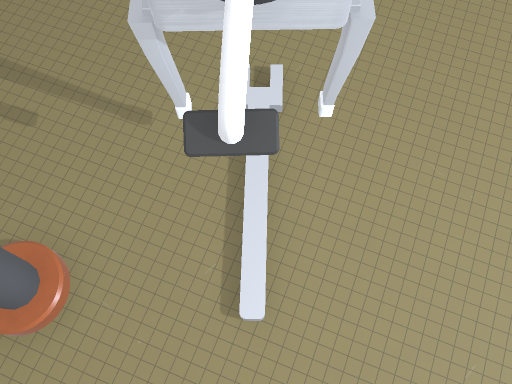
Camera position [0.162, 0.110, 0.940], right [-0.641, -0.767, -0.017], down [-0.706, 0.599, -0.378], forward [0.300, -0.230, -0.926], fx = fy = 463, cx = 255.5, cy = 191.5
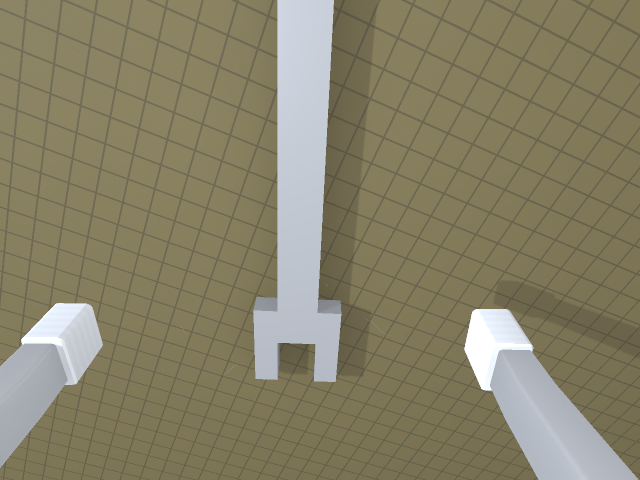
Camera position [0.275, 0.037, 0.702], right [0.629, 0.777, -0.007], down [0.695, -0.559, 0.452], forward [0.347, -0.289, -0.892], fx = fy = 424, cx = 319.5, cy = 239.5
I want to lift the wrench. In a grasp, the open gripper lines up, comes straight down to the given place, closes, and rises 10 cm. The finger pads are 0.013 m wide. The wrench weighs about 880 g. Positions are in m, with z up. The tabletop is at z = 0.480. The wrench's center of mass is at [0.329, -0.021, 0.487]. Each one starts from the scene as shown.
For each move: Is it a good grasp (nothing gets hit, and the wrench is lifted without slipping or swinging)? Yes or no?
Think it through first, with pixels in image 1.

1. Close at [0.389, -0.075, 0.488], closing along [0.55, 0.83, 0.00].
Open fingertips: [212, 109] and [305, 99]
Their height above the table: 0.008 m
Way in: clear.
The fingers overlap it by 0.007 m from their tips.
Width at the pads: 0.054 m
Once gripped, the pads press on it head-on.
Weight: about 880 g
Center of mass: [257, 168], 0.080 m horizontally from the middle of where it's gripped
That's more twist than the pads can resist.
Answer: No

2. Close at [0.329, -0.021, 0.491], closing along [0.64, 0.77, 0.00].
Open fingertips: [206, 167] and [306, 166]
Their height above the table: 0.011 m
Way in: clear.
The fingers overlap it by 0.003 m from their tips.
Width at the pads: 0.024 m
Once gripped, the pads press on it head-on.
Weight: about 880 g
Center of mass: [257, 168], 0.000 m horizontally from the middle of where it's gripped
The pads can hold that.
Answer: Yes

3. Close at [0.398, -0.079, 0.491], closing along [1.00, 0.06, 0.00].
Open fingertips: [225, 67] and [289, 124]
Their height above the table: 0.011 m
Way in: clear.
The fingers overlap it by 0.003 m from their tips.
They meet a corner or a slope.
That's too steep for friction to hold.
Answer: No

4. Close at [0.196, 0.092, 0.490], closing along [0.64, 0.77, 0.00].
Open fingertips: [198, 338] and [313, 337]
Their height above the table: 0.010 m
Way in: clear.
Between the pads: nothing. They close 0.010 m to the side of it.
Answer: No

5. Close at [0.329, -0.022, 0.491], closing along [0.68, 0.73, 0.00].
Open fingertips: [207, 164] and [307, 168]
Their height above the table: 0.011 m
Way in: clear.
The fingers overlap it by 0.003 m from their tips.
Width at the pads: 0.023 m
Once gripped, the pads press on it head-on.
Weight: about 880 g
Center of mass: [257, 168], 0.001 m horizontally from the middle of where it's gripped
The pads can hold that.
Answer: Yes

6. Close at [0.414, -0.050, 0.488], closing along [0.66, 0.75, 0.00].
Open fingertips: [181, 101] and [274, 102]
Their height above the table: 0.008 m
Way in: a finger hits the wrench at [276, 105].
Answer: No
